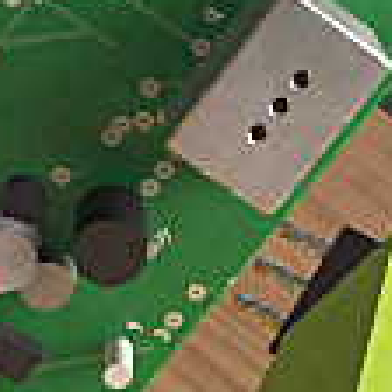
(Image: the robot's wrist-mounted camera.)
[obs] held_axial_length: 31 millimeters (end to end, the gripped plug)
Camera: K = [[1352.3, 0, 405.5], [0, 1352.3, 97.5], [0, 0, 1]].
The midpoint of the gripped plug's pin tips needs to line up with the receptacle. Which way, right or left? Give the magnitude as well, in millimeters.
Right, 5.0 mm

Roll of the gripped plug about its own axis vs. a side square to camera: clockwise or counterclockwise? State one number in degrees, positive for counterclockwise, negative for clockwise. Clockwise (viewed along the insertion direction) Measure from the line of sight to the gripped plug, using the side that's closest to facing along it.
-3

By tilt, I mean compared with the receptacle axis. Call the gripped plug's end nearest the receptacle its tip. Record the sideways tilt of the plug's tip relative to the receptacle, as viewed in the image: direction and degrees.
Left, 28°

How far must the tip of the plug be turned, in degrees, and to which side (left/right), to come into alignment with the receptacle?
28 degrees, right

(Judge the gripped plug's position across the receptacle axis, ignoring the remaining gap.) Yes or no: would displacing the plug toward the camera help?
Yes

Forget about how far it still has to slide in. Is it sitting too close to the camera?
No

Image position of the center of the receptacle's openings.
(279, 106)

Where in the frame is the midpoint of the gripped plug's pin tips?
(260, 263)

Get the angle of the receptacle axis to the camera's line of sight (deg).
22°

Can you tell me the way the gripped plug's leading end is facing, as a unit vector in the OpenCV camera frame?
[-0.62, -0.21, 0.76]

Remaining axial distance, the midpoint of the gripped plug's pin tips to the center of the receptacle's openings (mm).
23.5 mm

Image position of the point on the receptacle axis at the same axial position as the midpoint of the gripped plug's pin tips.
(308, 205)

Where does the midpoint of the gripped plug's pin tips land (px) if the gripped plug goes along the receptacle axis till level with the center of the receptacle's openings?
(239, 156)

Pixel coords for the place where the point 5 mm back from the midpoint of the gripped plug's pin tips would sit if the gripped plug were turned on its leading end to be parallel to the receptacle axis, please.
(266, 291)

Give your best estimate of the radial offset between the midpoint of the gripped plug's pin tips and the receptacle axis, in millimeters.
6.5 mm
